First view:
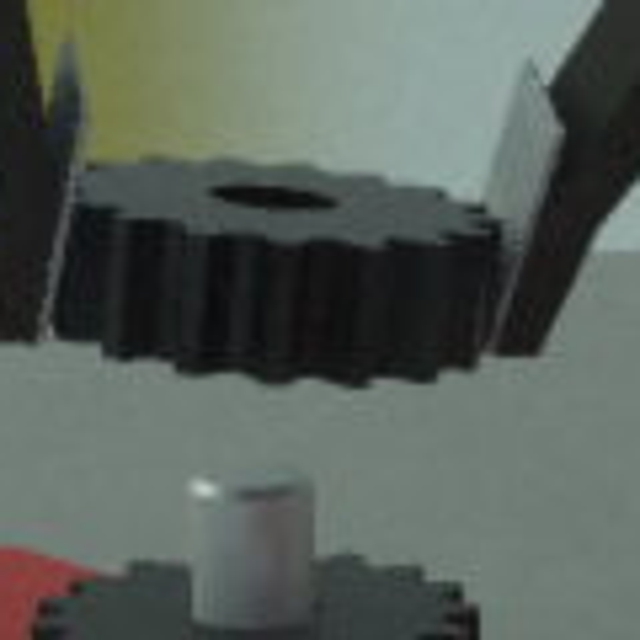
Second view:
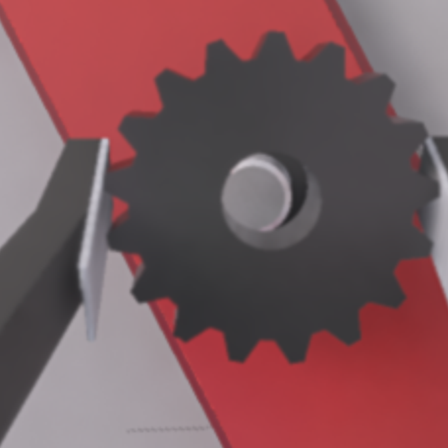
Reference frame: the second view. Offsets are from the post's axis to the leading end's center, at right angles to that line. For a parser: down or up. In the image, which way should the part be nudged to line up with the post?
down
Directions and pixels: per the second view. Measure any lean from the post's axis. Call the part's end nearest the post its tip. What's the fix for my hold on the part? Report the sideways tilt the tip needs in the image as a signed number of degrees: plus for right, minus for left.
6°
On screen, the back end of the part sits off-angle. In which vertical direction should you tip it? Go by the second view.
Up
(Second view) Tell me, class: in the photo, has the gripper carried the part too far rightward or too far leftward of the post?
It has carried it too far rightward.
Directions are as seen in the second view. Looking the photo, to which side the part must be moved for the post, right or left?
Left
